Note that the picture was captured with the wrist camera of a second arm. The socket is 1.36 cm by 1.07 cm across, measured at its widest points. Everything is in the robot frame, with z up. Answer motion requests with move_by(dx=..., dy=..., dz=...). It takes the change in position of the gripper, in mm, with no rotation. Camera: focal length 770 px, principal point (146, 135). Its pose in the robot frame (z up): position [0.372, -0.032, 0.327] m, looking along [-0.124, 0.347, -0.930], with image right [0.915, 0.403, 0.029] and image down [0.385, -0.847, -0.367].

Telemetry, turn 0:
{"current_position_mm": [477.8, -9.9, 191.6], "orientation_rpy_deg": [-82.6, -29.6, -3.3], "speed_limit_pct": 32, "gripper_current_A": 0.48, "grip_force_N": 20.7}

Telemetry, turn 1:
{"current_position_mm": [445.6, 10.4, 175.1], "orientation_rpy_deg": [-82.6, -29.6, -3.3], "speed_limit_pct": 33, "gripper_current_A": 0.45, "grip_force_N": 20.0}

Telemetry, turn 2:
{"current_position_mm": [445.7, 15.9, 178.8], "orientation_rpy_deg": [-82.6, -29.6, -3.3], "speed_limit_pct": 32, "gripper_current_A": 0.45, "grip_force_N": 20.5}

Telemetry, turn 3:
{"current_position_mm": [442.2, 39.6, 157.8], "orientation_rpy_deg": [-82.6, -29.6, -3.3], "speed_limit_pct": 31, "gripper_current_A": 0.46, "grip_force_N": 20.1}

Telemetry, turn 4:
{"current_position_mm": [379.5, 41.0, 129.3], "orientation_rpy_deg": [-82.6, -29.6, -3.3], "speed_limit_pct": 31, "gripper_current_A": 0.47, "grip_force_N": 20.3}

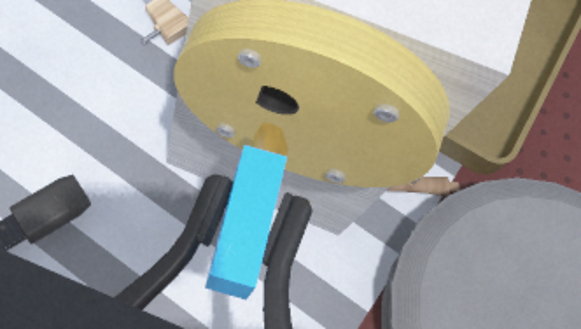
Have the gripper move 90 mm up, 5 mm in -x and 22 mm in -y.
move_by(dx=-5.0, dy=-22.0, dz=90.0)
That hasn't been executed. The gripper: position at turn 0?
[477.8, -9.9, 191.6]
